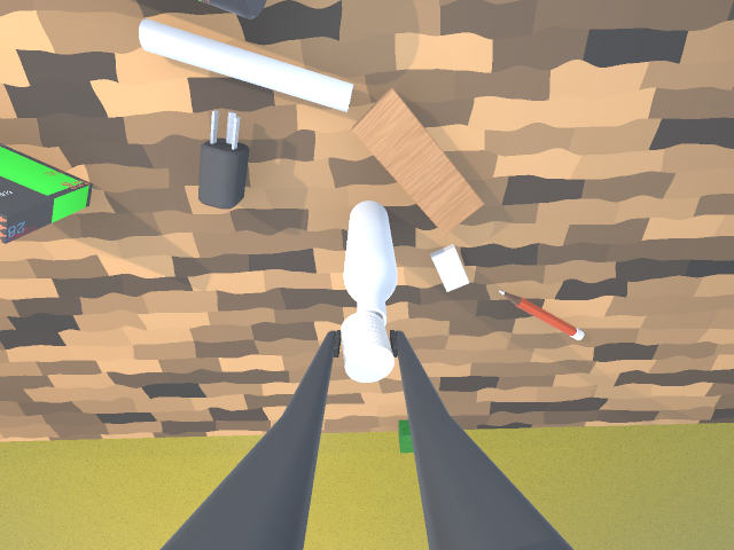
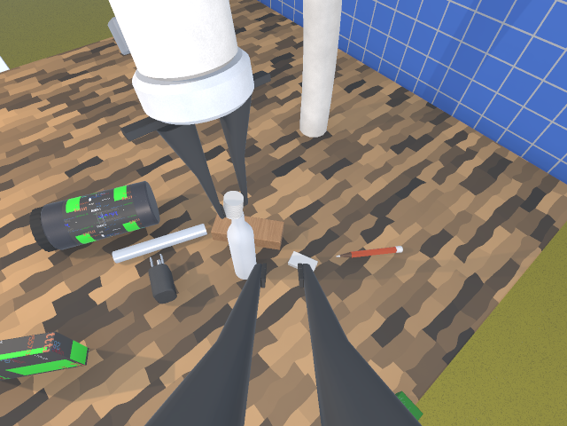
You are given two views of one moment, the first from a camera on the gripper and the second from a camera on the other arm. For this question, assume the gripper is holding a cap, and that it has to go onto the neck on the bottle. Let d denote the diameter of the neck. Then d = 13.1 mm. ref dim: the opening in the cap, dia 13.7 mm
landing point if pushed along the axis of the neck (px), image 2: x=233, y=215
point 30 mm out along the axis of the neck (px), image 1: x=373, y=370
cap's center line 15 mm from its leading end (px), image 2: x=233, y=202
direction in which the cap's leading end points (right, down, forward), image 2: [-0.15, 0.62, 0.77]

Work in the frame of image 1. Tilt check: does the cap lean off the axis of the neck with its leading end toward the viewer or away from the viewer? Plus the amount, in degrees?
1° toward

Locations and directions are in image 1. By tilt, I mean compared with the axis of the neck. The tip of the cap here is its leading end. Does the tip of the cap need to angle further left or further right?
Further right

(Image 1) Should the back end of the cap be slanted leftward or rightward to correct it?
It should be slanted leftward.
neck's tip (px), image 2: x=237, y=213
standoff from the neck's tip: 5.8 mm
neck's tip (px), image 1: x=371, y=321
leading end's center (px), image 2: x=233, y=212
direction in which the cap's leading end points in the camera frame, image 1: [-0.14, -0.49, 0.86]
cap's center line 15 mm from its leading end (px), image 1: x=367, y=353
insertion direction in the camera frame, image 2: [-0.03, 0.57, 0.82]
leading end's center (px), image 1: x=362, y=329
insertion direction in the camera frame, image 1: [-0.01, -0.48, 0.88]
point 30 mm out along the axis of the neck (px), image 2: x=234, y=194
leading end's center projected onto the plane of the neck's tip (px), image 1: x=362, y=321
